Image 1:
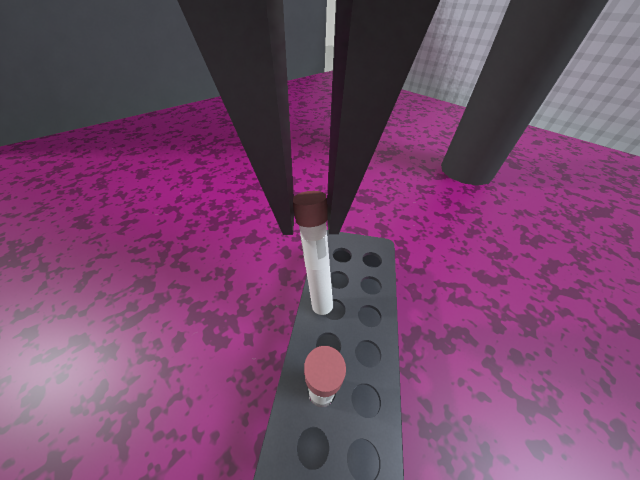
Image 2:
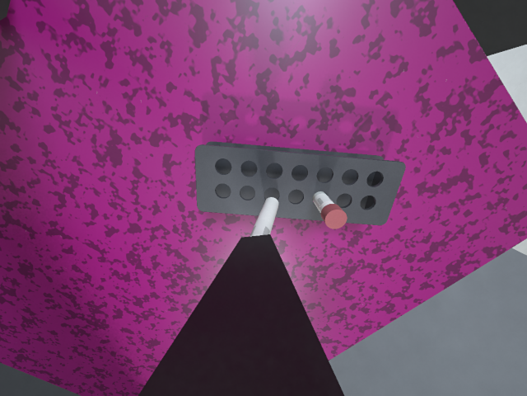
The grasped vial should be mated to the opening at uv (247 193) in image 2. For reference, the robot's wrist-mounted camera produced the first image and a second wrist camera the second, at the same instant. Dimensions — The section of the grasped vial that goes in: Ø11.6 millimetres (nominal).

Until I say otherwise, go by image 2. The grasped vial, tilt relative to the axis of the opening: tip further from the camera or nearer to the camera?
nearer

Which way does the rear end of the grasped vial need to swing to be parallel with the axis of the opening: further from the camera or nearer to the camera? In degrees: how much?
8.4 degrees nearer

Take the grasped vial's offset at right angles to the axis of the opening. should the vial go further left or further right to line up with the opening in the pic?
further left

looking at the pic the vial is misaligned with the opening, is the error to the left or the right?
to the right

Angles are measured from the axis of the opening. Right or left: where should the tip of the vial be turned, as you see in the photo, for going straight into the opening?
left

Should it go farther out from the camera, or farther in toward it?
Farther in toward the camera, 7 mm.
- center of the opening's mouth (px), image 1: (338, 279)
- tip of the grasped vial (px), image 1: (322, 307)
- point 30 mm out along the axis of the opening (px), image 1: (343, 247)
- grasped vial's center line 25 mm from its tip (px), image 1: (318, 273)
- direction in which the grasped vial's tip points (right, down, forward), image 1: [0.10, 0.82, 0.56]
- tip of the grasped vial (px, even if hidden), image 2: (272, 203)
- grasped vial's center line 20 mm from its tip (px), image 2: (267, 216)
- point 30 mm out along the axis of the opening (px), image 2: (244, 208)
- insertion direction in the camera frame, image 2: [0.01, -0.36, 0.93]
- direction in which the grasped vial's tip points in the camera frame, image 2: [0.23, -0.47, 0.85]
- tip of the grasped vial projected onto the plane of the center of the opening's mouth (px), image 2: (271, 202)
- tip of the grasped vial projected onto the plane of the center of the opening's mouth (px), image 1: (322, 308)

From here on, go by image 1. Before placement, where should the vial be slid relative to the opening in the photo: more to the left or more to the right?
It should be slid more to the right.
